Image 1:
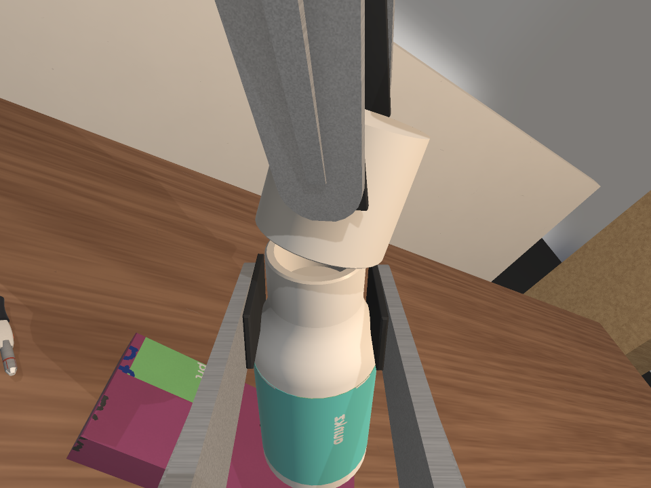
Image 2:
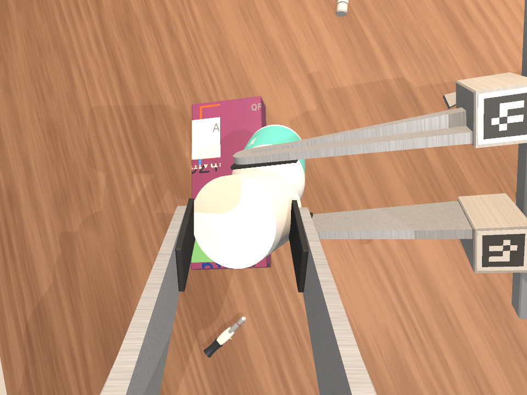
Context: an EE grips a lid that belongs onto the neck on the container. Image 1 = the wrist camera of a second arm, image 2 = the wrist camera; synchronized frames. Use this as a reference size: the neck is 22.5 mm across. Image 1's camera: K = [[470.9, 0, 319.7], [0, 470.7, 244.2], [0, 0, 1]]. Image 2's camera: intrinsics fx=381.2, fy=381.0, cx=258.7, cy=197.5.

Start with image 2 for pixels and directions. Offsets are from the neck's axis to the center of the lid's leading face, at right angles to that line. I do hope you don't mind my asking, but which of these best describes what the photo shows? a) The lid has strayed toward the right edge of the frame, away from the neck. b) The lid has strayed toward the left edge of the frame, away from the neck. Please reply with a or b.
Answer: a
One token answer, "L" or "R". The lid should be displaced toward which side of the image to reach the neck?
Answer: L
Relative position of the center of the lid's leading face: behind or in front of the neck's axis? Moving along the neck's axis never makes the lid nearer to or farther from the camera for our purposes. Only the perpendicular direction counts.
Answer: in front
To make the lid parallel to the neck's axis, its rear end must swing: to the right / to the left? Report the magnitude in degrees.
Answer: right, 19°
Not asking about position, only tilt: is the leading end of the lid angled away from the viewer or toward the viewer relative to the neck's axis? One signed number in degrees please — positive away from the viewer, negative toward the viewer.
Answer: 10
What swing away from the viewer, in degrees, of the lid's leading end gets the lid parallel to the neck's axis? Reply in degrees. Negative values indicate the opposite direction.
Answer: -10
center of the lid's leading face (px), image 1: (320, 235)
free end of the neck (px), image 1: (315, 249)
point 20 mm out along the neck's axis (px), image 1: (316, 167)
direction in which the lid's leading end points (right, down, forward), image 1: [-0.29, 0.88, 0.37]
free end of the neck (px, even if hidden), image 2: (260, 207)
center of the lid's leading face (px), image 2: (264, 209)
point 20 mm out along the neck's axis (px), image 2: (254, 231)
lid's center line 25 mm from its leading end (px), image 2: (233, 222)
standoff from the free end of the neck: 5.1 mm
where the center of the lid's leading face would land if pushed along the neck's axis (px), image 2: (265, 204)
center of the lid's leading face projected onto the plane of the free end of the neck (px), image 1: (319, 255)
